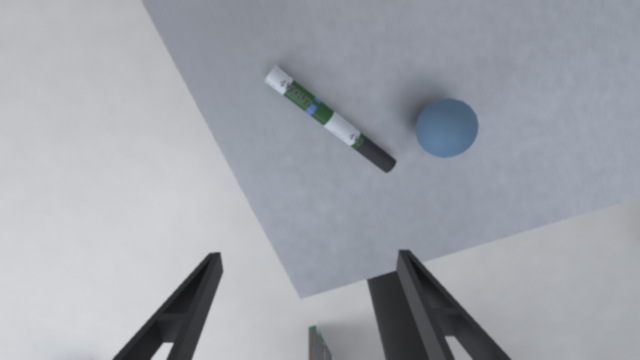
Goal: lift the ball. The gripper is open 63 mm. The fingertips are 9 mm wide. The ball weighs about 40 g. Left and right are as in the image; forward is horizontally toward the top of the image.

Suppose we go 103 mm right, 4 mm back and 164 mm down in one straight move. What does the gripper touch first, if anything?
The ball
